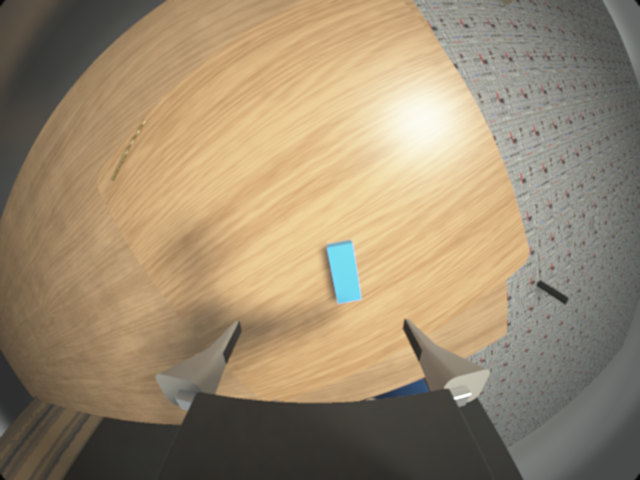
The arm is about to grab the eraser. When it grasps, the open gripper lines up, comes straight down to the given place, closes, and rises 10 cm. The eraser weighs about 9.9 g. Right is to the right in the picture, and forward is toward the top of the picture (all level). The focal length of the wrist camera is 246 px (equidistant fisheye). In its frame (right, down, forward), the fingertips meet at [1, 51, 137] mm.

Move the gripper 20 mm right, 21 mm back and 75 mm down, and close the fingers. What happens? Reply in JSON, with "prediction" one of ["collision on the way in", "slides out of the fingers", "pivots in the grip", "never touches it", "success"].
{"prediction": "success"}

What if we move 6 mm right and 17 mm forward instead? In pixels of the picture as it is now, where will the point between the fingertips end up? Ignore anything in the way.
[333, 303]

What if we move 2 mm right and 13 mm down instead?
[325, 316]

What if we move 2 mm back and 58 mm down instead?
[321, 288]

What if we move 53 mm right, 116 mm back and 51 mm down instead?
[373, 386]

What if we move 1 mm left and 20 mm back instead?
[320, 353]

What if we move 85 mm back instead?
[321, 411]

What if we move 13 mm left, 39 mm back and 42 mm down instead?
[305, 337]
